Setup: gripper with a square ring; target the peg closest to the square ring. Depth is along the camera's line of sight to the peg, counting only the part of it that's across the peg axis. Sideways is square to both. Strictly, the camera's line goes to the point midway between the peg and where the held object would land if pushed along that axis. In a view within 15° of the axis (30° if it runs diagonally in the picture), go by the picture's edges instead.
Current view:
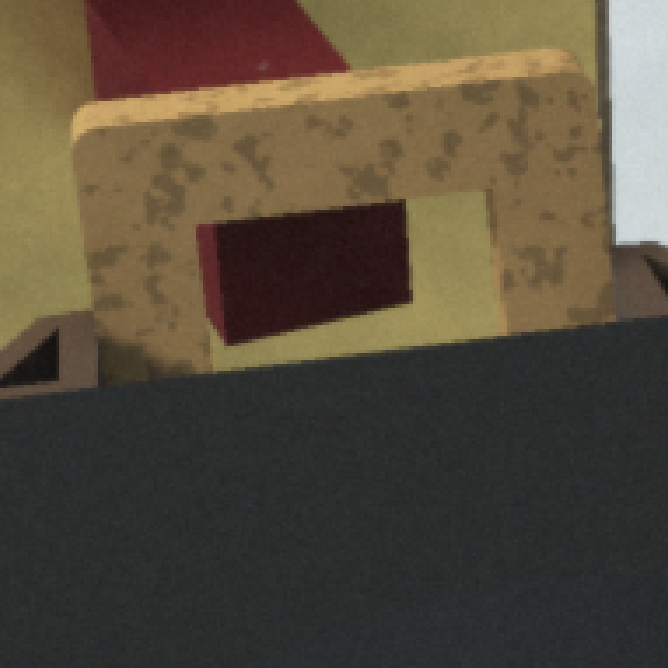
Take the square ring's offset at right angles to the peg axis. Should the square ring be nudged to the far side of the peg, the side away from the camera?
No
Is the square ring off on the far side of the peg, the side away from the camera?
Yes
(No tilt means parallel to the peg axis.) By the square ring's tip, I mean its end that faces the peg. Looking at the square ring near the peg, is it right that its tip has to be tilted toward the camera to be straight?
Yes
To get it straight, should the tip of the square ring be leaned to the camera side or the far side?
Lean it 18° to the camera side.
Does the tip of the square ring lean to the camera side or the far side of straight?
It leans to the far side, by 18°.
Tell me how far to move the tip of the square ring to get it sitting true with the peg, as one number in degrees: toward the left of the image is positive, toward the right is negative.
6°
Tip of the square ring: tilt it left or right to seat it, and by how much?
Left by 6°
